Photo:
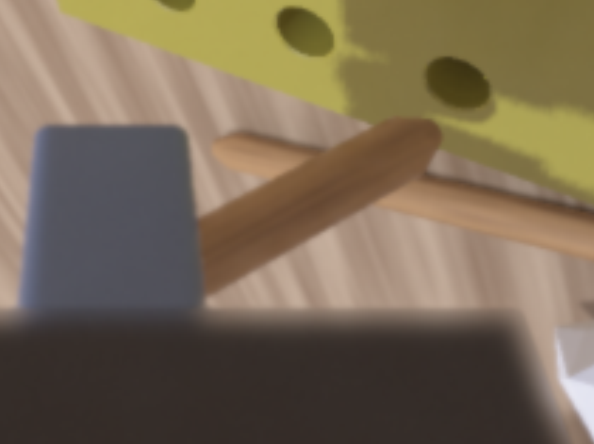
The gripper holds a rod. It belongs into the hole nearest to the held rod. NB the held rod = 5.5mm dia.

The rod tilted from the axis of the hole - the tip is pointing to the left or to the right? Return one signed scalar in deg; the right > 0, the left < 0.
21
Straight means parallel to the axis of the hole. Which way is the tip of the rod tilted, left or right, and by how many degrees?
Right, 21 degrees
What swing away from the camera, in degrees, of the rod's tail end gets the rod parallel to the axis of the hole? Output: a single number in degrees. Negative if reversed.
11
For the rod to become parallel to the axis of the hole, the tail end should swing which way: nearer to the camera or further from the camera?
Further
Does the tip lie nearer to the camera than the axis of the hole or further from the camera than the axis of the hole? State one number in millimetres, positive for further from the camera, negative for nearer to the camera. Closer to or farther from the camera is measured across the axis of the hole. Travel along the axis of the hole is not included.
-1
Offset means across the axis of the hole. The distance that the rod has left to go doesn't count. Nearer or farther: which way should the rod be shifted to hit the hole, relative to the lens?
Farther
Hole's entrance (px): x=456, y=85
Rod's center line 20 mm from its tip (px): x=254, y=229
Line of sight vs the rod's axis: 46 deg
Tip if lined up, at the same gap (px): x=421, y=140
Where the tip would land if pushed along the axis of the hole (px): x=465, y=77
